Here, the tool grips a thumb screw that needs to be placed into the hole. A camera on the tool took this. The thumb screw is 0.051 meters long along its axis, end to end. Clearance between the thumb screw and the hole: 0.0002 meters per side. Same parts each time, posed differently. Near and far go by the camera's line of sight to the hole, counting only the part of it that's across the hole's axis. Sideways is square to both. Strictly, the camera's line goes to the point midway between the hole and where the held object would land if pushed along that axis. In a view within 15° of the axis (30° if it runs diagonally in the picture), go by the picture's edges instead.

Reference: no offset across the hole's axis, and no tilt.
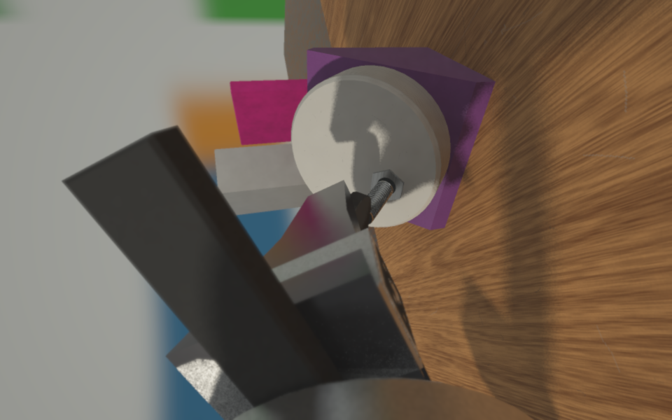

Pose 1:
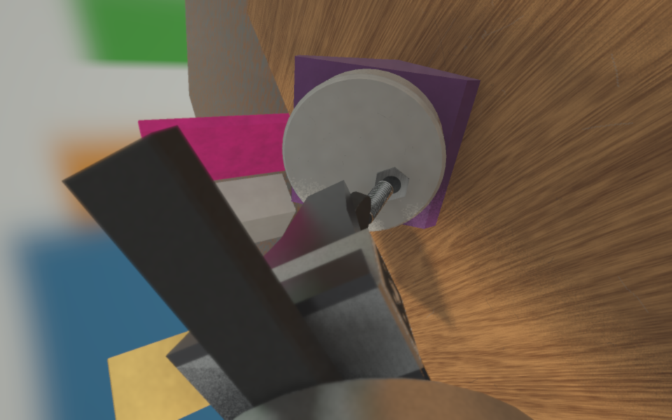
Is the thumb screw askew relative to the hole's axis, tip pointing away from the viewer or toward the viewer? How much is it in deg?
Toward, 8°
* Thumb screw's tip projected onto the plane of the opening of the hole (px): (385, 185)
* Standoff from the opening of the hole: 3.7 mm

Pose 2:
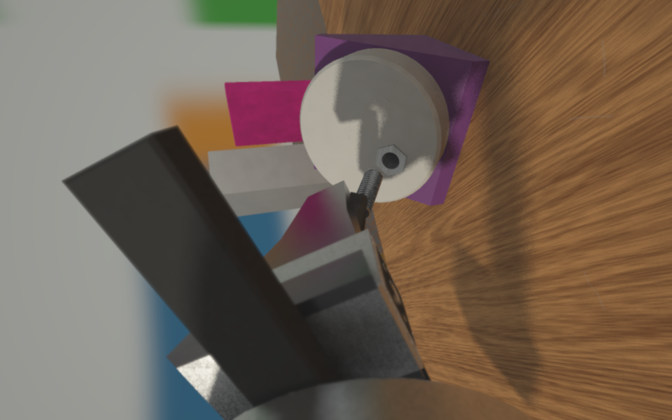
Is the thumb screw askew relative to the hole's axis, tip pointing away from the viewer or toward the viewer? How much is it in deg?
Toward, 5°
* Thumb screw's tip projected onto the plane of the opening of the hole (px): (388, 157)
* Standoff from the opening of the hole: 22.6 mm

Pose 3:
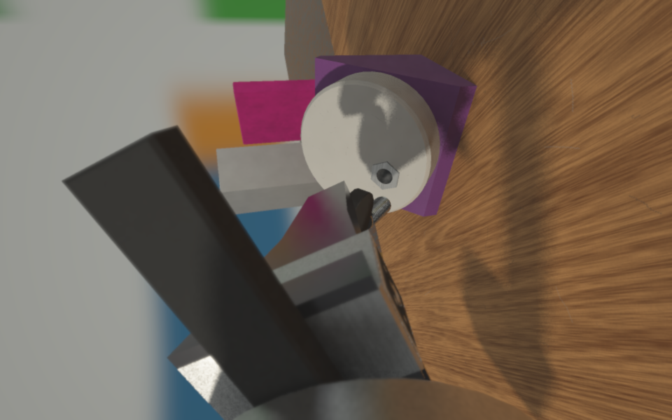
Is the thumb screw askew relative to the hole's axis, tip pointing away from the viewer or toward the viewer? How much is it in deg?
Away, 14°
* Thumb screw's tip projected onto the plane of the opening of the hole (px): (399, 181)
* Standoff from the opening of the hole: 26.5 mm

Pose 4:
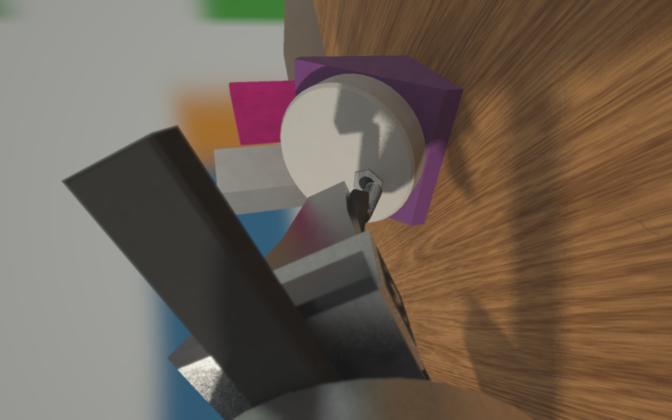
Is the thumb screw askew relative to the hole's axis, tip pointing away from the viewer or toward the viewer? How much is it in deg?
Away, 9°
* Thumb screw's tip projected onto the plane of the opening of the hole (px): (380, 181)
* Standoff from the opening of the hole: 9.6 mm

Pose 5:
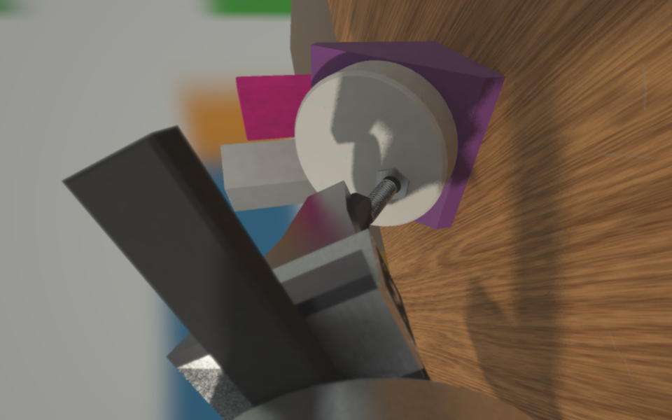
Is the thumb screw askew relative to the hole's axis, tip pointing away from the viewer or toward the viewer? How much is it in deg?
Toward, 3°
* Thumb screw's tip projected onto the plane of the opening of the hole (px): (389, 185)
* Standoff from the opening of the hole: 1.5 mm

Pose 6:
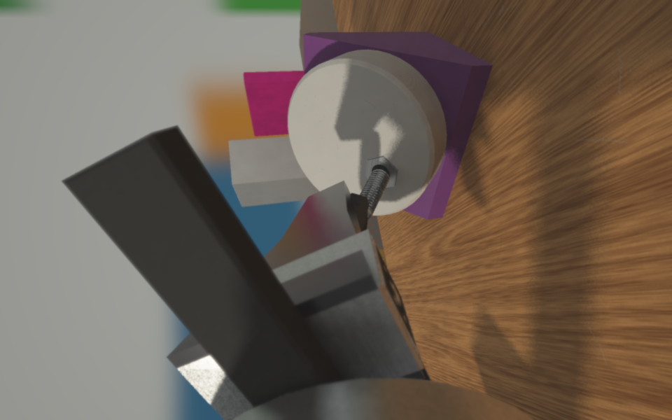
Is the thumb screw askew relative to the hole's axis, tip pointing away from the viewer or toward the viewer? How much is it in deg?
Toward, 5°
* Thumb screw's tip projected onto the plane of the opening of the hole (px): (383, 172)
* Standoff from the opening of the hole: 4.0 mm

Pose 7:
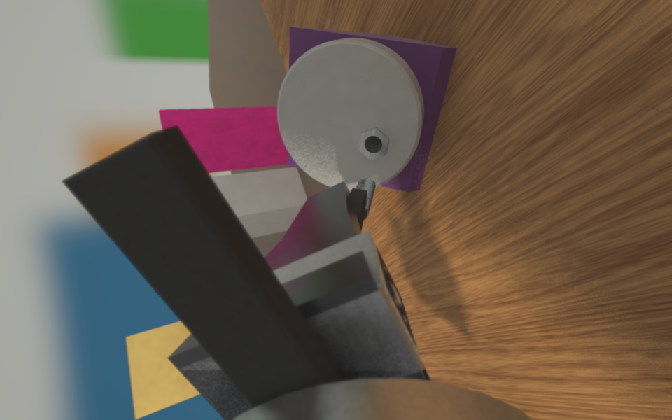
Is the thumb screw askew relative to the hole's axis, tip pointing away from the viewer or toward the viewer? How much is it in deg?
Toward, 3°
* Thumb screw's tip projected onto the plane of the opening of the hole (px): (375, 166)
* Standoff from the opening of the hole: 26.2 mm
